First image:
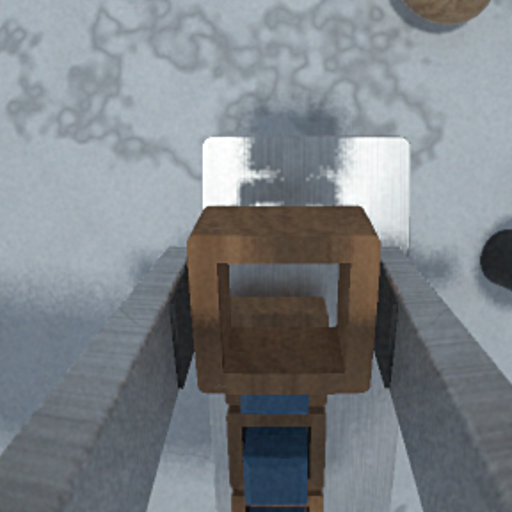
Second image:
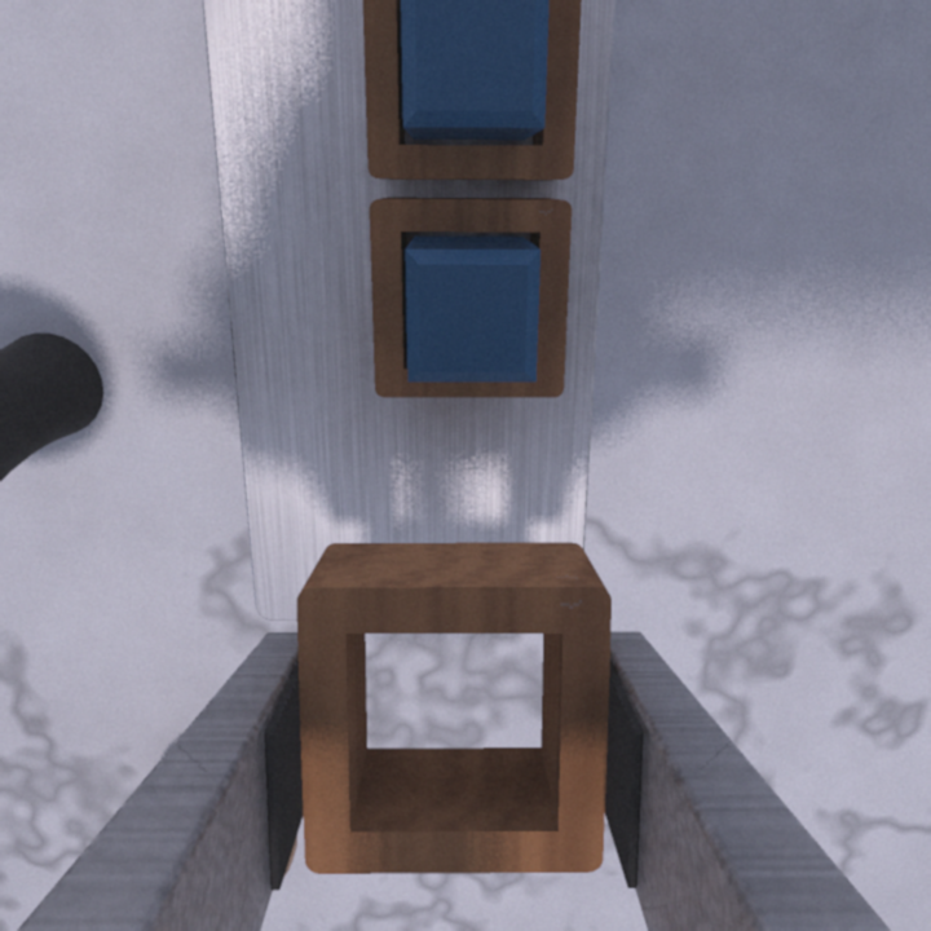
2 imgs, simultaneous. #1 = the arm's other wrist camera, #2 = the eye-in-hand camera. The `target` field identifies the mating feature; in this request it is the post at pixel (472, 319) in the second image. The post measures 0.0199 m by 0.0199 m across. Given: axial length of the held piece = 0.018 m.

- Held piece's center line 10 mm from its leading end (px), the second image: (454, 700)
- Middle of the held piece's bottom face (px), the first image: (283, 280)
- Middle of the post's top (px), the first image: (274, 388)
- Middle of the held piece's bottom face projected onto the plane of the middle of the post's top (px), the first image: (284, 251)
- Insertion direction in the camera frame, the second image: [-0.01, -0.32, 0.95]
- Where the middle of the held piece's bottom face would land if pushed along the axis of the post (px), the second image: (453, 567)
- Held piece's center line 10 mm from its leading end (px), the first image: (283, 301)
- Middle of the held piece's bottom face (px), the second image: (454, 665)
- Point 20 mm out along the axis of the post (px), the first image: (272, 423)
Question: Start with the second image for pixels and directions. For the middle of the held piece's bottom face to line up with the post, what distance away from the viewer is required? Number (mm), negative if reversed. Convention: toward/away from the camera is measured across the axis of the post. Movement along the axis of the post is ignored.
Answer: -40.6
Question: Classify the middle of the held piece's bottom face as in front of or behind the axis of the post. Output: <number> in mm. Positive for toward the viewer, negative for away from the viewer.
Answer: -40.6
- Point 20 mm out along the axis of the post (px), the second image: (477, 344)
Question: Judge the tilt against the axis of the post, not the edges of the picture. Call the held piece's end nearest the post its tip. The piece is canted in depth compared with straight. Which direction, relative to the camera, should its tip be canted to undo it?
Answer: Toward the camera
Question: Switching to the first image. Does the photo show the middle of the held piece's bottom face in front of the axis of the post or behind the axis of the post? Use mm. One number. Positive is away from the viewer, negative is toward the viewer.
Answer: -40.9
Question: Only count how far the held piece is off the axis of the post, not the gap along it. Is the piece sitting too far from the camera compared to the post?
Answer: No
